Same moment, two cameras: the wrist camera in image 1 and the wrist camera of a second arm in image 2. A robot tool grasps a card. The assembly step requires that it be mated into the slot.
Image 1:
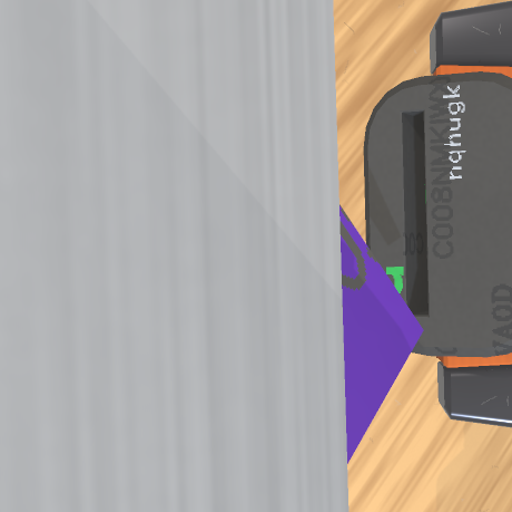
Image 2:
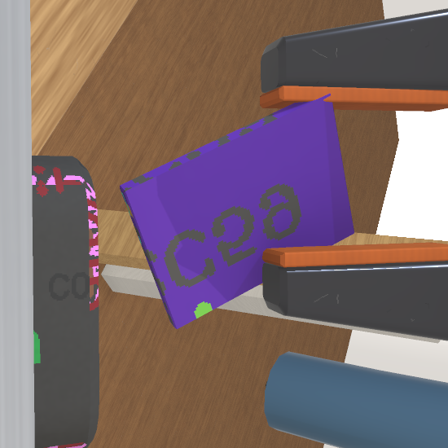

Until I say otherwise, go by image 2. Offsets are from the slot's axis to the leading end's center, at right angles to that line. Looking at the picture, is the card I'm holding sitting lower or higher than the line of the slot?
higher

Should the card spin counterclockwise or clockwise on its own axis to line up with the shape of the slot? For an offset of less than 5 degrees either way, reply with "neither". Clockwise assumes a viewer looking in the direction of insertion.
clockwise

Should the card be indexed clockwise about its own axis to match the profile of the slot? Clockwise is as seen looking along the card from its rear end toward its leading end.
yes
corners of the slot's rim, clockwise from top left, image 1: x=401, y=112, x=422, y=110, x=427, y=315, x=406, y=315
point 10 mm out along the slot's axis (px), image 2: x=144, y=292
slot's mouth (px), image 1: x=414, y=213

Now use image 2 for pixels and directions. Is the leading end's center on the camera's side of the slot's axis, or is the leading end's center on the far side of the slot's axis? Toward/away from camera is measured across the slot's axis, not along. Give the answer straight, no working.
far side

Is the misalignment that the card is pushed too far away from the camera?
Yes
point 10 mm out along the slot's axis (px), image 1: x=375, y=212
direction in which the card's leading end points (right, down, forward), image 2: [-0.87, 0.43, -0.23]
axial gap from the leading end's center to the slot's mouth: 11 mm
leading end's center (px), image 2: x=148, y=262
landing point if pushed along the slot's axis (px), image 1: x=403, y=245
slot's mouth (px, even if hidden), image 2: x=70, y=296
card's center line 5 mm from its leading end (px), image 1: x=342, y=267

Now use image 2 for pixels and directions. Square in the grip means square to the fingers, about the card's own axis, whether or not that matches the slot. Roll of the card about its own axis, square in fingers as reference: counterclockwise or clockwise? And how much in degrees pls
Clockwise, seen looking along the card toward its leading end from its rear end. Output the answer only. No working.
counterclockwise, 23 degrees
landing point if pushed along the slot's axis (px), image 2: x=67, y=265

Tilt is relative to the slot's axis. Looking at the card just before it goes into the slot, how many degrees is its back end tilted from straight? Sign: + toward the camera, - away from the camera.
+9°

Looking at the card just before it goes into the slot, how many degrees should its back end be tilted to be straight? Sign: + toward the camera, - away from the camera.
-9°
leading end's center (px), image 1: x=359, y=246
